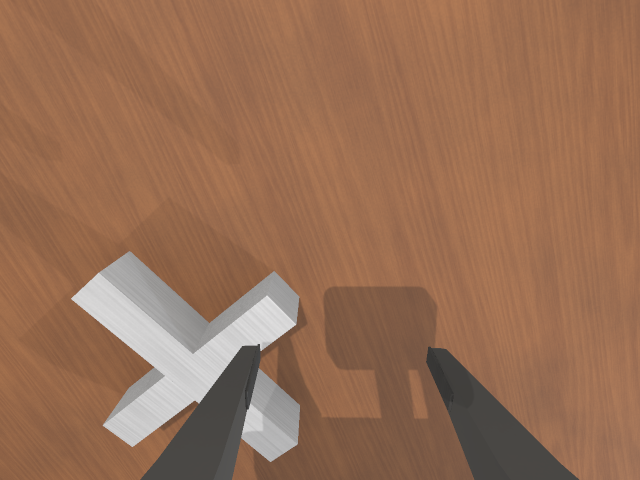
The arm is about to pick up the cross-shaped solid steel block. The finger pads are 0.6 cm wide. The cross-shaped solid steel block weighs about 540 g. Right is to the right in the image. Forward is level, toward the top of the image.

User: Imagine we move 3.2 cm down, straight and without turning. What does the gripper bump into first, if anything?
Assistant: The cross-shaped solid steel block

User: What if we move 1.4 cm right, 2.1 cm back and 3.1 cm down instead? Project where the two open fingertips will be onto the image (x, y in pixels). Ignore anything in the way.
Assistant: [305, 348] and [432, 350]

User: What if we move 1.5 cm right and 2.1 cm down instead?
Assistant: [307, 317] and [449, 319]

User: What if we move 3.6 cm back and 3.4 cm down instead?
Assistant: [276, 369] and [397, 371]

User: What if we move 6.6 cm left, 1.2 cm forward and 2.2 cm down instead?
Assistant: [94, 288] and [242, 291]

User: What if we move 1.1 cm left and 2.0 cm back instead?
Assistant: [232, 399] and [390, 401]

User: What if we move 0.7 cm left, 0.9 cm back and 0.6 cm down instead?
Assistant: [245, 361] and [400, 364]
